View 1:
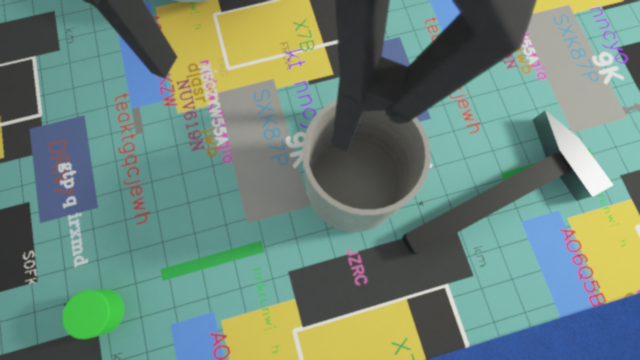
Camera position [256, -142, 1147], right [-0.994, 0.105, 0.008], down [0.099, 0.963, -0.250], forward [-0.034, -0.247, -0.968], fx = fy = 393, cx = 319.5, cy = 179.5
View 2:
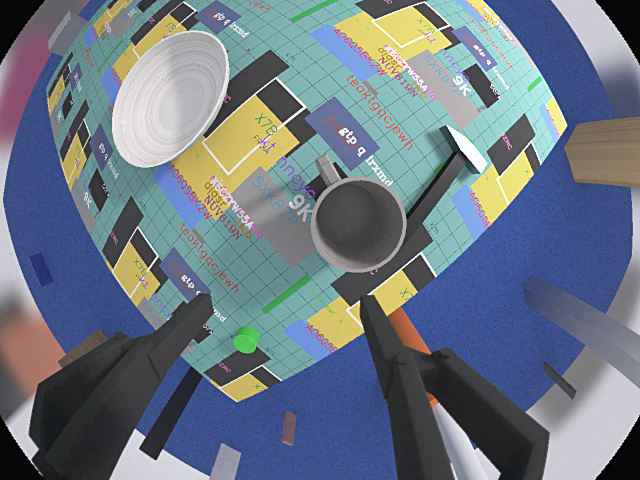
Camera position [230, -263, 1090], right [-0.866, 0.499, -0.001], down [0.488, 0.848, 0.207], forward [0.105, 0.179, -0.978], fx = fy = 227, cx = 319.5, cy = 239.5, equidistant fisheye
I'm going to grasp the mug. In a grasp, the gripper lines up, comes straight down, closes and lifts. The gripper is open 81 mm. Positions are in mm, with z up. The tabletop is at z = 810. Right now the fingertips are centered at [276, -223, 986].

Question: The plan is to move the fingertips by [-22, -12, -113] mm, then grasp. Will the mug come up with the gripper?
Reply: Yes

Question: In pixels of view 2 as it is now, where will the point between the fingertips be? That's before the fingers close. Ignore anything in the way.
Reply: [312, 230]

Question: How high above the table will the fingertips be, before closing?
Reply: 63 mm
